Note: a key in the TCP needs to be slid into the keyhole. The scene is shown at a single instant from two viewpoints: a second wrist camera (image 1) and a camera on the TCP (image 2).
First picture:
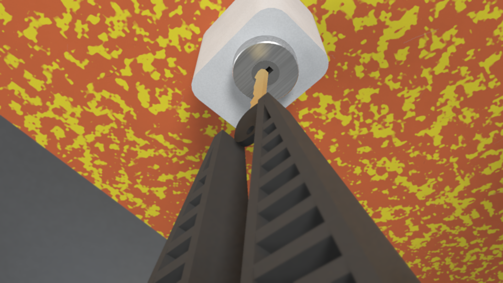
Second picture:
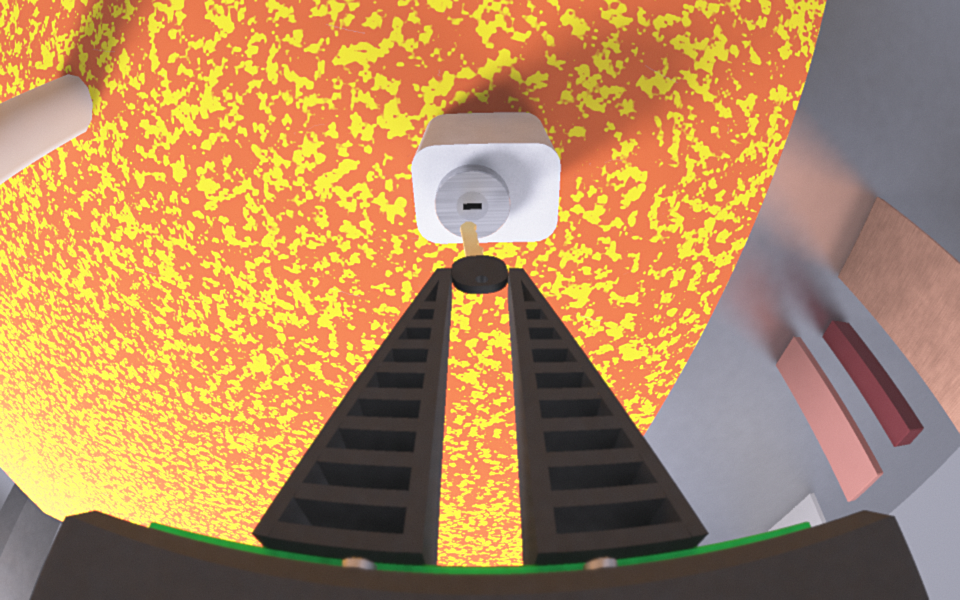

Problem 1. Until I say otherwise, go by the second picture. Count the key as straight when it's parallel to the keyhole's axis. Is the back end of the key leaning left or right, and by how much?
Right, 7.0°

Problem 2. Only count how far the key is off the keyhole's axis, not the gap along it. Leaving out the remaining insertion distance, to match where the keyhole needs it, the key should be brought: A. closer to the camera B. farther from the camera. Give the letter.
A

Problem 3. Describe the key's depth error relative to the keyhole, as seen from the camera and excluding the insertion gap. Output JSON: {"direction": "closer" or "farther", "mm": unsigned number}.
{"direction": "farther", "mm": 4.6}

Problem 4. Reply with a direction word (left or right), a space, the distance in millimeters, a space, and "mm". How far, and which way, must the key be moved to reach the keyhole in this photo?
right 1.2 mm

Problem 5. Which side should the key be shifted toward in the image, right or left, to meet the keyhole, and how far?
Right, 1.2 mm
